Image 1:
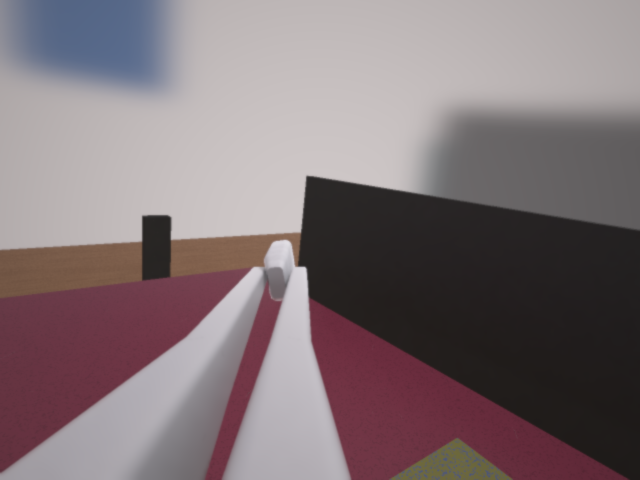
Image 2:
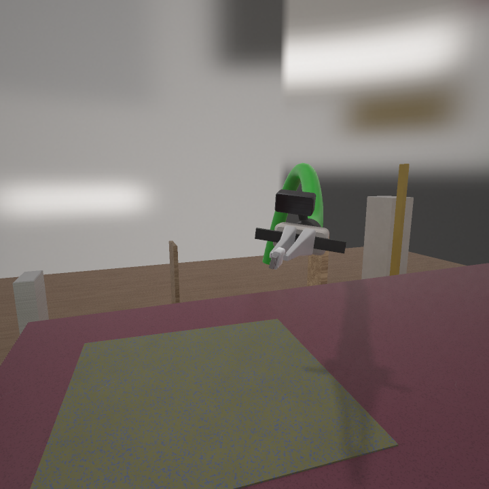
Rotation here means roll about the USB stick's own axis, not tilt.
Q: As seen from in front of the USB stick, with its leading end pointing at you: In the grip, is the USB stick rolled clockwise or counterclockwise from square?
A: clockwise
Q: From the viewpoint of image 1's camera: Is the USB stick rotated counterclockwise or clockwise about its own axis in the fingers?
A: counterclockwise
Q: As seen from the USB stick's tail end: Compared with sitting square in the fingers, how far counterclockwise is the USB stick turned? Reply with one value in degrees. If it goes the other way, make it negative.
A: 8
